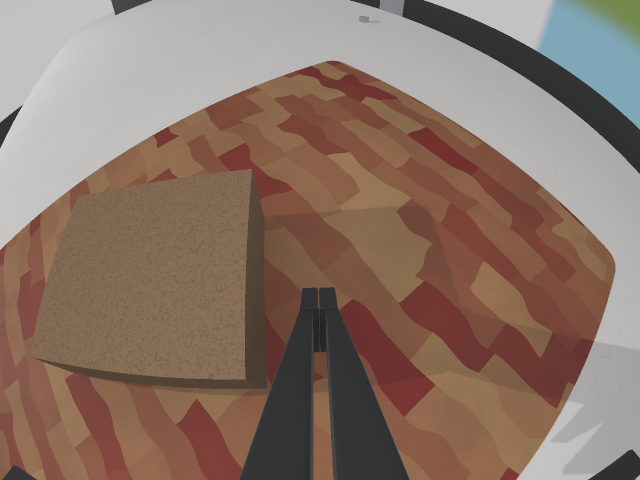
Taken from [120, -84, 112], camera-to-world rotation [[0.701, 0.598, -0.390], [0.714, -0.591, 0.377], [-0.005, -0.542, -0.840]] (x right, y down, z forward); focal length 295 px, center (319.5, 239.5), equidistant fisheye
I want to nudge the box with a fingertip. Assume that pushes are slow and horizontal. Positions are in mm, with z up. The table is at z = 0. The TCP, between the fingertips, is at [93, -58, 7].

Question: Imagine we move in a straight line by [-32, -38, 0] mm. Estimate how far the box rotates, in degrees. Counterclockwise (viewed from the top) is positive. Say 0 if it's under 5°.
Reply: -16

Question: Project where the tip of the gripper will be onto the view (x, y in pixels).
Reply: [192, 312]
